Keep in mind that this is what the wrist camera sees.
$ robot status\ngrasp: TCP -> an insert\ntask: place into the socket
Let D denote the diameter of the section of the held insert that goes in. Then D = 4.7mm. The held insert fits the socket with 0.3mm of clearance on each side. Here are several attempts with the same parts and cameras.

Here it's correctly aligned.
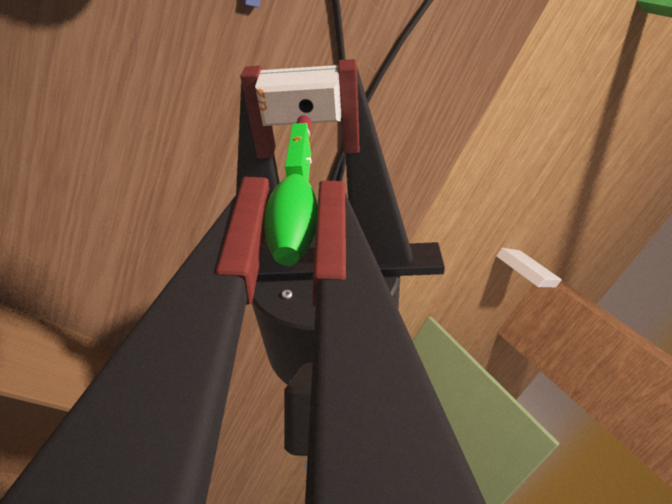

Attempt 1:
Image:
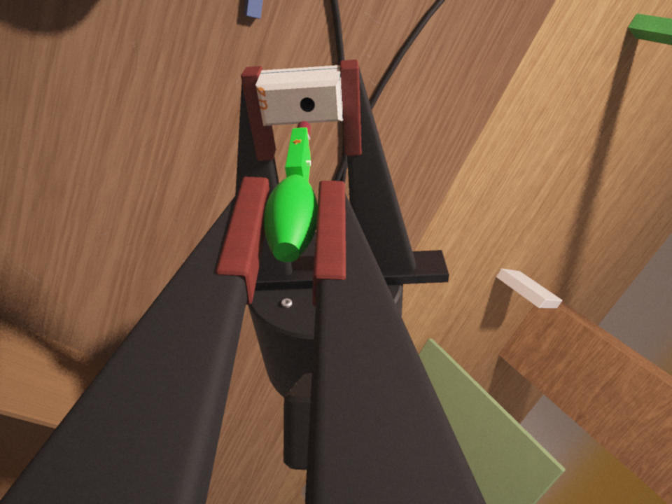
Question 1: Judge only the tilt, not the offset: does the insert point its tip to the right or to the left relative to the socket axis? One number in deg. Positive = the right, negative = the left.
0.0

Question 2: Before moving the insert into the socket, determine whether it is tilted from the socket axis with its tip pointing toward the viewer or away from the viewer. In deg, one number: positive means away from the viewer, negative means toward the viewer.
0.0

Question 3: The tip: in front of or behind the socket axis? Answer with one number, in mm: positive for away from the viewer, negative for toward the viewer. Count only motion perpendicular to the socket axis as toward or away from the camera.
4
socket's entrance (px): (307, 104)
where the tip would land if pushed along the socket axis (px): (305, 116)

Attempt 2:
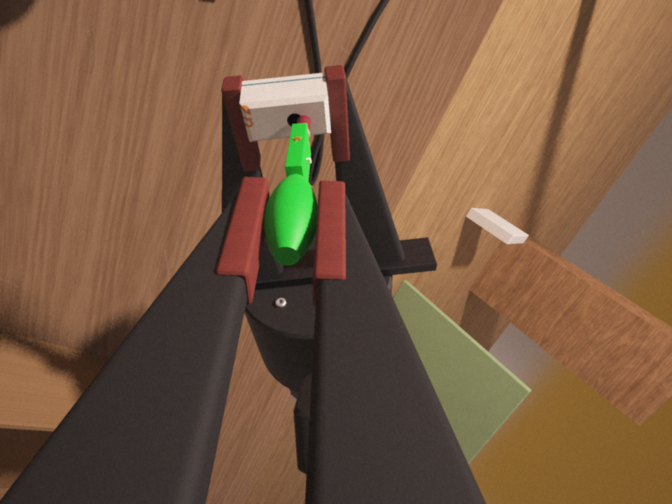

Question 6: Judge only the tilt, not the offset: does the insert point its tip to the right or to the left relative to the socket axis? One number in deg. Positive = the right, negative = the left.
5.4

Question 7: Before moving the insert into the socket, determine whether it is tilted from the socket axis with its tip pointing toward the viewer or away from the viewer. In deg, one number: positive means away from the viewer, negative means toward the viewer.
4.5

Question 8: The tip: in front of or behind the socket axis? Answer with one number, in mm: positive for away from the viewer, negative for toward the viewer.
0
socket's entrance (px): (294, 120)
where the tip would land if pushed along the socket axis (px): (304, 120)

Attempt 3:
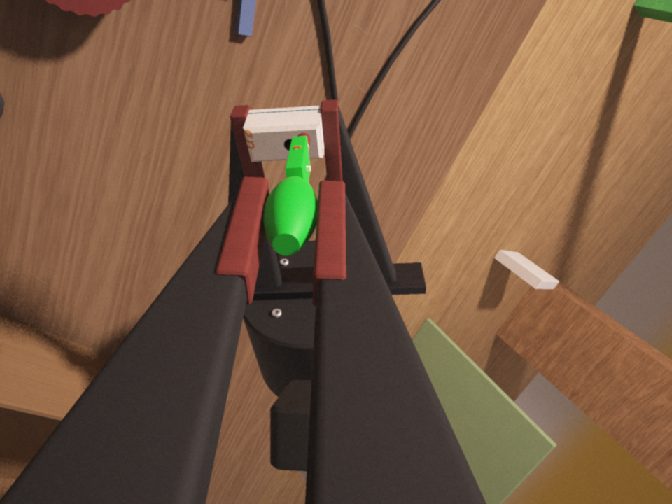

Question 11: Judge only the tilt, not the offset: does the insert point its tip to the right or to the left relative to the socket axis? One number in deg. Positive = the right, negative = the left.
1.1

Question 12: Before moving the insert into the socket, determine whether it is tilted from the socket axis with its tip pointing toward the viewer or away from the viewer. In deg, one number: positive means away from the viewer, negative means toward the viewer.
8.6

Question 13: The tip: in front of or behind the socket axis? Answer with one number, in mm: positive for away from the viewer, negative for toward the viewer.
-10
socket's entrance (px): (290, 145)
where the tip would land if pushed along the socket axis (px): (305, 121)

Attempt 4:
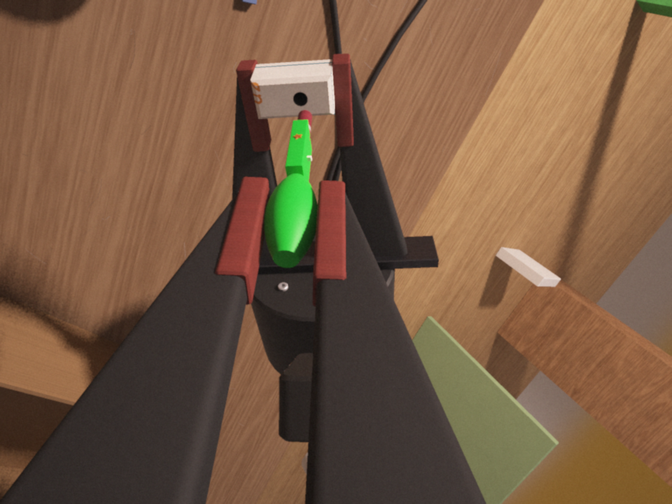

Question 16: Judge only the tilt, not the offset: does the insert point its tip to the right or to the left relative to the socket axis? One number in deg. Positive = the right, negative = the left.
0.1

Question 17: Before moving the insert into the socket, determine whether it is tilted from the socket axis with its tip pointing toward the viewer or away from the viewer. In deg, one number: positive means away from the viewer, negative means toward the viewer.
-2.6

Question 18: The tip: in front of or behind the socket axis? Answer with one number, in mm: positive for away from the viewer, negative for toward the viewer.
-2
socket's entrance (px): (300, 99)
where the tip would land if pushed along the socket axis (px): (307, 95)

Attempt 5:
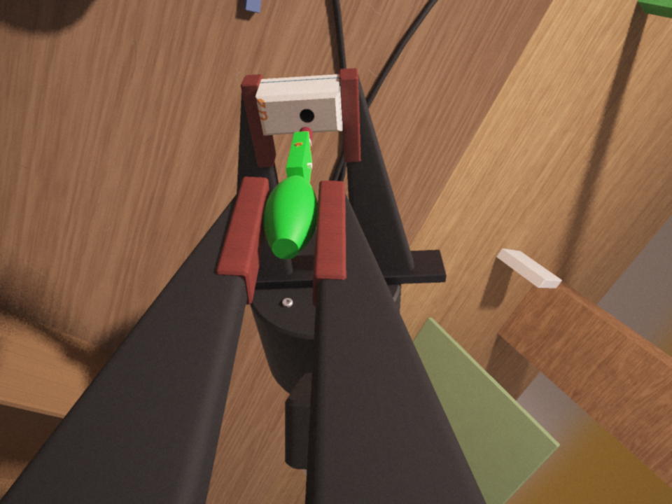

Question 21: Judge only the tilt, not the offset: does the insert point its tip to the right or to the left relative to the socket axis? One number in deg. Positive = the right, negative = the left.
1.3

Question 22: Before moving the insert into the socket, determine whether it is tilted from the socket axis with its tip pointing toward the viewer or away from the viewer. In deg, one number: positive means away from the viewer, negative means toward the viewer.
5.6

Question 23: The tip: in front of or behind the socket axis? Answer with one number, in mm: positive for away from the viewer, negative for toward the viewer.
2
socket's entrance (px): (307, 115)
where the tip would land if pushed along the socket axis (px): (307, 122)

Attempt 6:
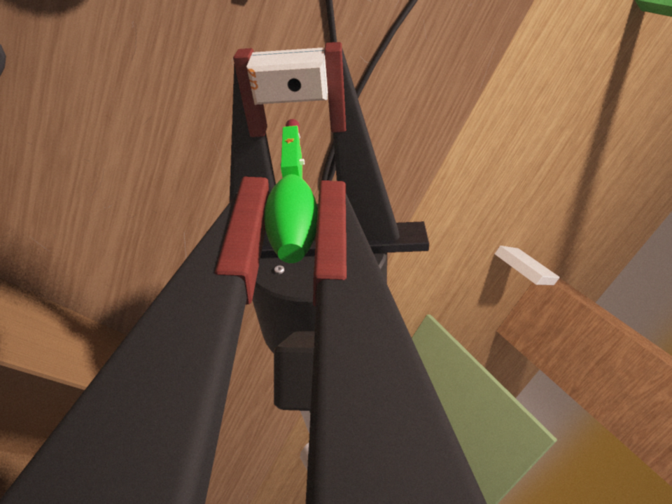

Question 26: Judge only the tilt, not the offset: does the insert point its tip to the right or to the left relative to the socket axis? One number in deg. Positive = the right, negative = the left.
-4.0

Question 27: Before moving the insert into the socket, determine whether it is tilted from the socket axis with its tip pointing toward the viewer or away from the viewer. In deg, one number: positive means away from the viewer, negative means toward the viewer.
2.9

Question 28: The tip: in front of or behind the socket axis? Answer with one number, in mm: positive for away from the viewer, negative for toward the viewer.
2
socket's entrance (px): (294, 85)
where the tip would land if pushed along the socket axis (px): (298, 90)

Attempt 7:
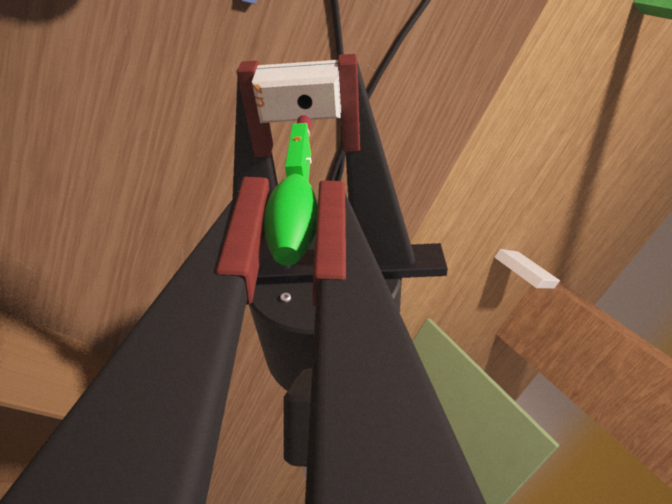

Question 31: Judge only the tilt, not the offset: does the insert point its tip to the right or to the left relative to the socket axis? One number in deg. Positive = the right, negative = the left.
0.3

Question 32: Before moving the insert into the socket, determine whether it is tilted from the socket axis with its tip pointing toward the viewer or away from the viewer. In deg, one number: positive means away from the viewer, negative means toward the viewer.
-0.3

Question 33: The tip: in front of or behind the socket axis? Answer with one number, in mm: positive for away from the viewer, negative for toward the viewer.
3
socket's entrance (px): (304, 102)
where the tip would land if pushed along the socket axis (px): (305, 111)
